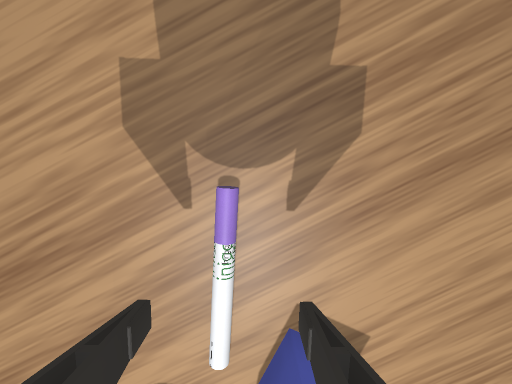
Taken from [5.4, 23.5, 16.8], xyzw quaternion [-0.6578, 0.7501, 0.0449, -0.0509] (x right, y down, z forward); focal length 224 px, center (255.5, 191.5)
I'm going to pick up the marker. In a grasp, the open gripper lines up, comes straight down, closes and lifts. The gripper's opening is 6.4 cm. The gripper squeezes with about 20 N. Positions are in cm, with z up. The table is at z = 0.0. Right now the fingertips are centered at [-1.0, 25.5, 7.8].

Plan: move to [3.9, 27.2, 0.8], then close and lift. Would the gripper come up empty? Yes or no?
No
